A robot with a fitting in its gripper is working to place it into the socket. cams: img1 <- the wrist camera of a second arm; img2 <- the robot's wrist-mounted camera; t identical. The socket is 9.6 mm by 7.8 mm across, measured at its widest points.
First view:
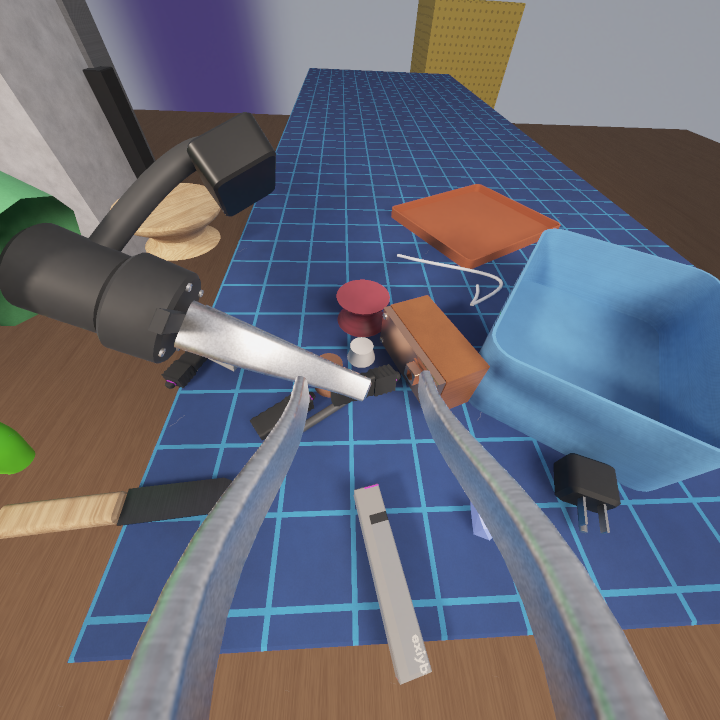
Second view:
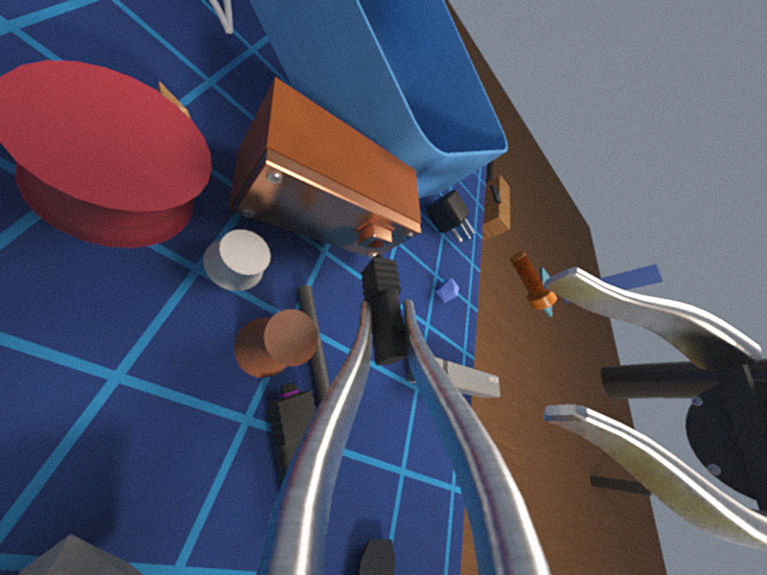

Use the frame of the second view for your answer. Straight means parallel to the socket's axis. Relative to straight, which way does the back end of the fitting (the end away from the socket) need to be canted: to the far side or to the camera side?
Far side

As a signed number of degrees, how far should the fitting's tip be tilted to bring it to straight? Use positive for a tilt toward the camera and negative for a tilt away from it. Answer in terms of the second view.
+4°

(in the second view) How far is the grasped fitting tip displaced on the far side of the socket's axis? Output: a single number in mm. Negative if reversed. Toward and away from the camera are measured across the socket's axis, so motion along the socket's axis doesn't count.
-3

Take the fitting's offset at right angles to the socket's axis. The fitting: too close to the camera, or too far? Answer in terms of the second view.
Too close

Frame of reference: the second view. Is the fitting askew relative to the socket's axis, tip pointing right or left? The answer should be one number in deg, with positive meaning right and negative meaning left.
-5
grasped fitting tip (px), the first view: (398, 375)
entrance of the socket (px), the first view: (408, 374)
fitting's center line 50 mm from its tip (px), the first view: (339, 392)
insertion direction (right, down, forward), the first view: [0.92, -0.29, 0.27]
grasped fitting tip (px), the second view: (376, 257)
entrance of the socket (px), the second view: (375, 244)
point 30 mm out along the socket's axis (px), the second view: (376, 295)
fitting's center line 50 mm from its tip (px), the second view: (389, 350)
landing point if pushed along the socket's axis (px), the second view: (376, 241)
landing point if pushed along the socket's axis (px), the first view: (408, 371)
